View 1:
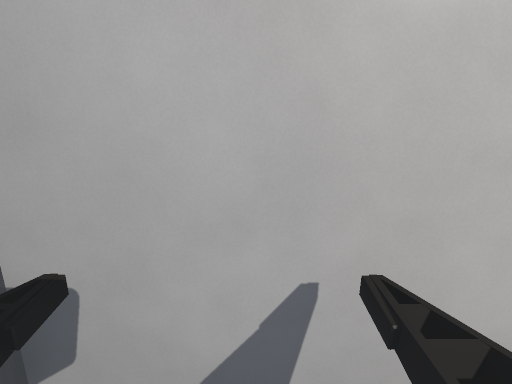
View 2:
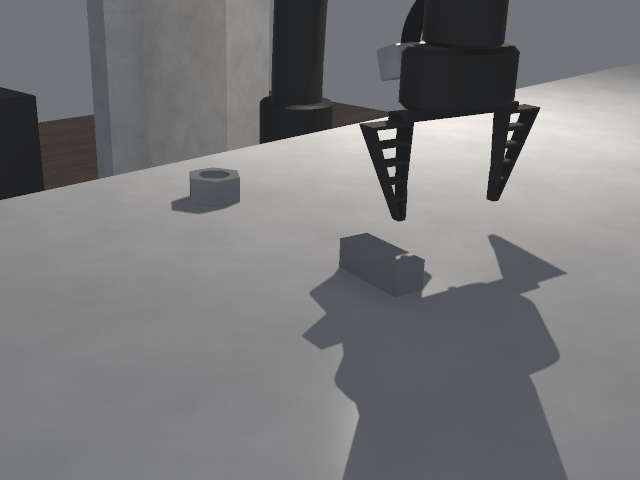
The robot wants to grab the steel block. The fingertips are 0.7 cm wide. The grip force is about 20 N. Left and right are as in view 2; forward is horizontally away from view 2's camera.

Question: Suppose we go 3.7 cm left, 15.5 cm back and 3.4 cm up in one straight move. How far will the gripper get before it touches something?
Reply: All the way
